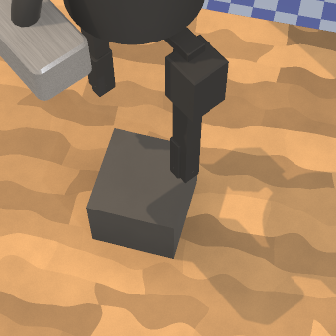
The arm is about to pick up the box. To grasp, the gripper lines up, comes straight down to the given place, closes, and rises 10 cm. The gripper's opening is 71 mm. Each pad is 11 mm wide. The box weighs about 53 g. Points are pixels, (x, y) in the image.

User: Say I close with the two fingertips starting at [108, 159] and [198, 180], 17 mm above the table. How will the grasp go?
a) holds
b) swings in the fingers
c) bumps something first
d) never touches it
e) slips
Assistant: a
